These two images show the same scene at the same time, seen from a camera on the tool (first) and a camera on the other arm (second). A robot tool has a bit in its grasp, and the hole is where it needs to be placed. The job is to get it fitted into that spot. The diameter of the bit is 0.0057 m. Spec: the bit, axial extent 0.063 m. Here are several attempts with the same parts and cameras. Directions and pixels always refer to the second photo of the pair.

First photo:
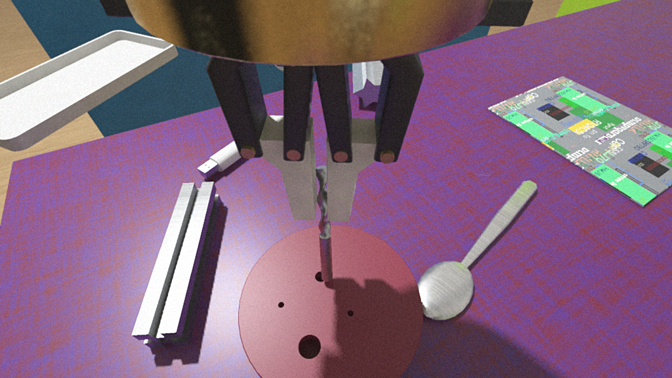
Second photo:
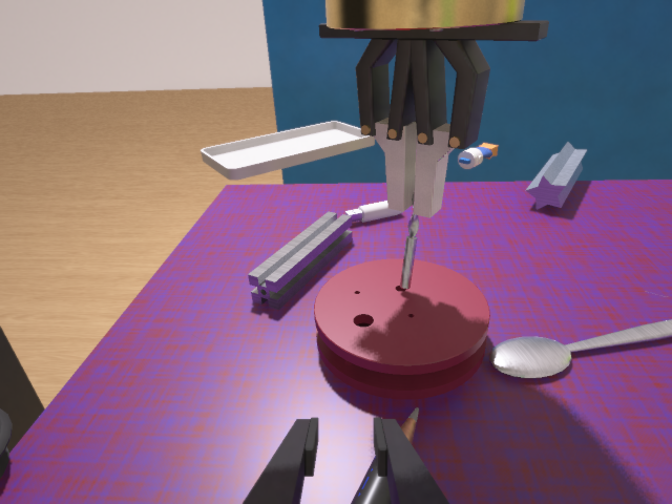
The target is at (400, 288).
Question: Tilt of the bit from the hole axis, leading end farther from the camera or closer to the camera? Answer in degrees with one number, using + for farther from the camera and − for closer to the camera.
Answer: -17.8
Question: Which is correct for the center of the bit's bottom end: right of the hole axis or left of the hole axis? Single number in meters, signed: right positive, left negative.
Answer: 0.0022
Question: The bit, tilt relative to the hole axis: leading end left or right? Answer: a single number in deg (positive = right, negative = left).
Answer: -6.0
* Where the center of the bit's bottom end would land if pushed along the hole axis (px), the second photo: (404, 292)

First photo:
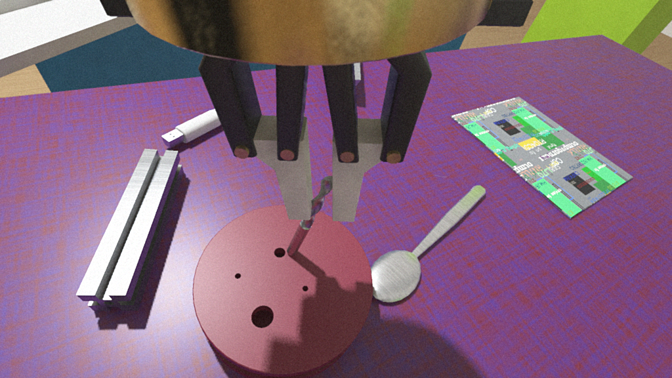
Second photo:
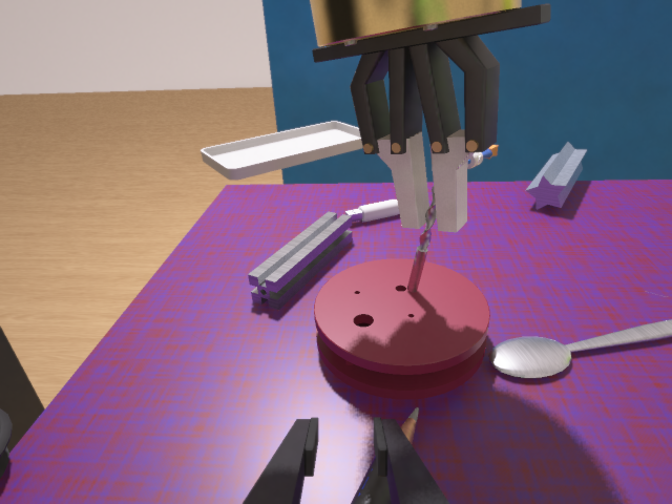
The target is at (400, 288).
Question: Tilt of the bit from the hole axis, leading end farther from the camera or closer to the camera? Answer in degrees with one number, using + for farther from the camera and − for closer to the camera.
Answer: 5.1
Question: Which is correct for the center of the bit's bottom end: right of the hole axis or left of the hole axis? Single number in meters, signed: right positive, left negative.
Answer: 0.0061
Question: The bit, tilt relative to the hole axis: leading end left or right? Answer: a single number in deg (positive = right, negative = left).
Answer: -9.2
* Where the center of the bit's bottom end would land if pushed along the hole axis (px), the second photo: (411, 290)

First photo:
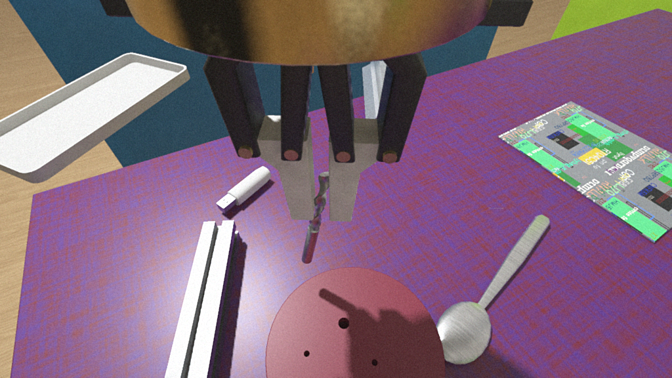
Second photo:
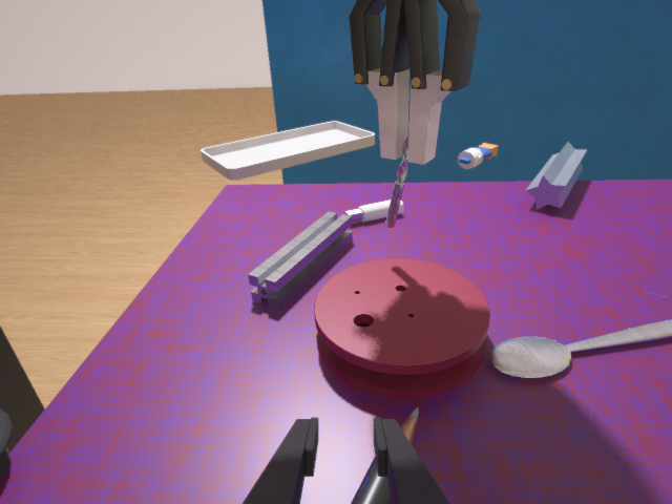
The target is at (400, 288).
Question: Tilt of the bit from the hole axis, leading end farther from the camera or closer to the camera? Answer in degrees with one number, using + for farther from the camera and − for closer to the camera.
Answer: 1.2
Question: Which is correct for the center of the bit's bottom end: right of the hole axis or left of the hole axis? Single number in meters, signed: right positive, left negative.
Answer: -0.0068
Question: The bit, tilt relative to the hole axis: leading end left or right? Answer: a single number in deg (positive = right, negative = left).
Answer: -10.9
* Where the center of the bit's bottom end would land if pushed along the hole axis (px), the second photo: (389, 258)

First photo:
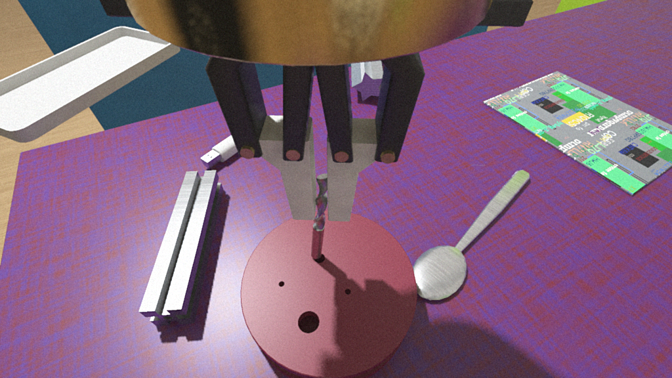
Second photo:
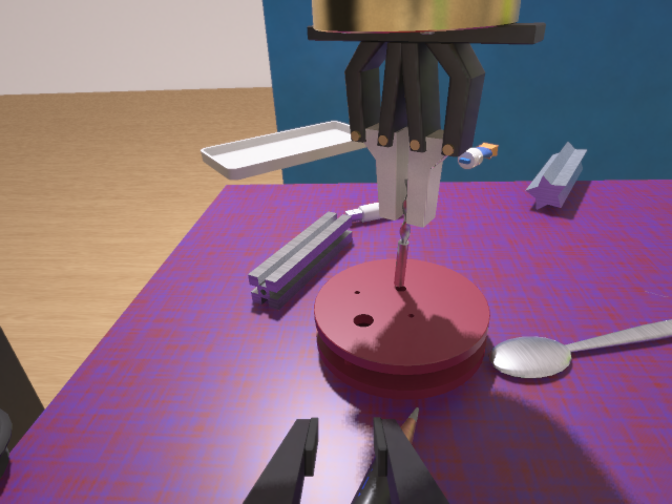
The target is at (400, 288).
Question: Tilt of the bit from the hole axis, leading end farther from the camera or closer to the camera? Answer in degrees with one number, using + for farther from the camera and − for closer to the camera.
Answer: 2.8
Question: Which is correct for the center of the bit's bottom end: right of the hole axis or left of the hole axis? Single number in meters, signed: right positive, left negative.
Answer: -0.0011
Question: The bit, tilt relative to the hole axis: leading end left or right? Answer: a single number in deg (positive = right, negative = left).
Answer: -4.1
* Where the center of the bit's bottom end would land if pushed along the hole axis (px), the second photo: (398, 286)

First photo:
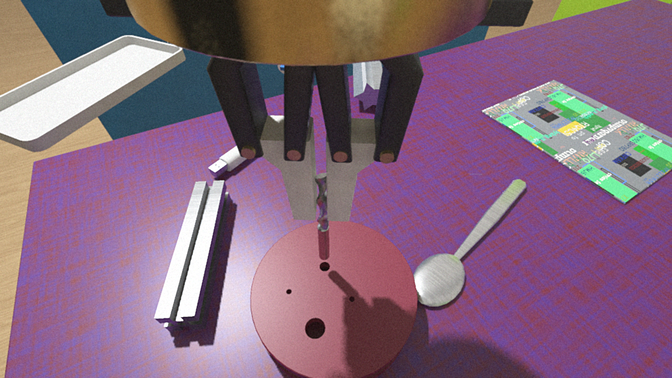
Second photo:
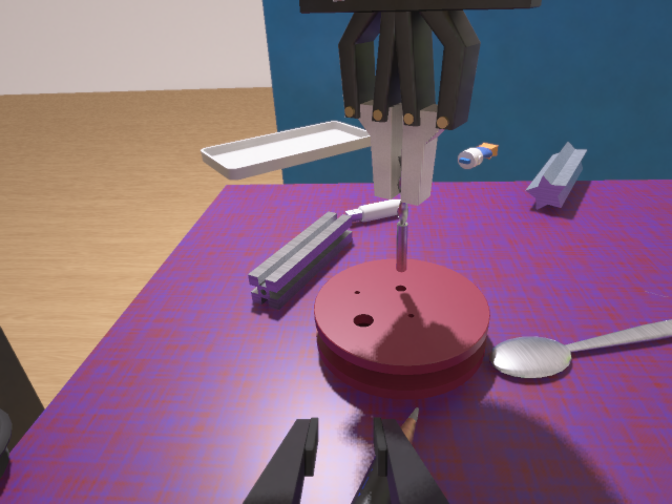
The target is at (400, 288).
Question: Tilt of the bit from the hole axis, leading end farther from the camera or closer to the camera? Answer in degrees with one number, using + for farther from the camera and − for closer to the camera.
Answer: 0.0
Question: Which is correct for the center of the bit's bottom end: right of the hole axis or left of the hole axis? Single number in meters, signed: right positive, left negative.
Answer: 0.0000
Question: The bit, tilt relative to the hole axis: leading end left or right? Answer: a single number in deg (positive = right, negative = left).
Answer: 0.0
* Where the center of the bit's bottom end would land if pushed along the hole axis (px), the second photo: (400, 288)
